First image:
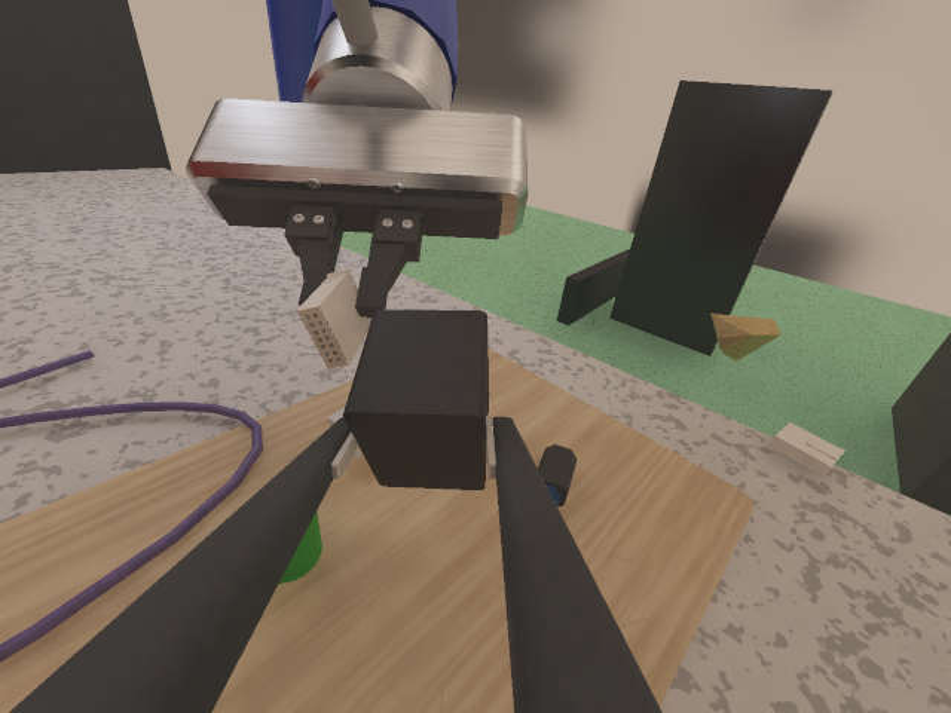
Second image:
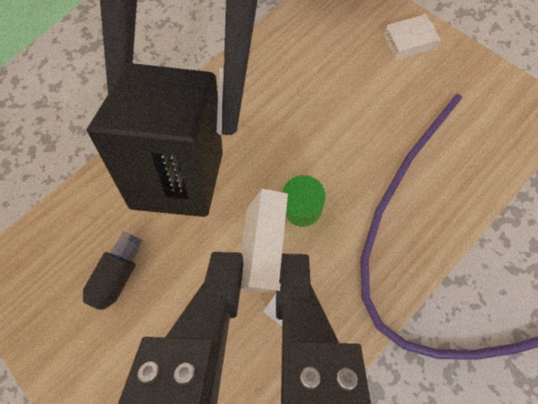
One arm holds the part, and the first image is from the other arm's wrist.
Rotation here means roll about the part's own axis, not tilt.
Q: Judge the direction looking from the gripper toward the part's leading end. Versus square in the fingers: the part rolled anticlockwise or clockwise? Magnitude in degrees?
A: 17.3° clockwise
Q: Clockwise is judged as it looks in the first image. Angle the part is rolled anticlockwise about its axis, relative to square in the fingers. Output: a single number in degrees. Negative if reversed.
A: +17.3
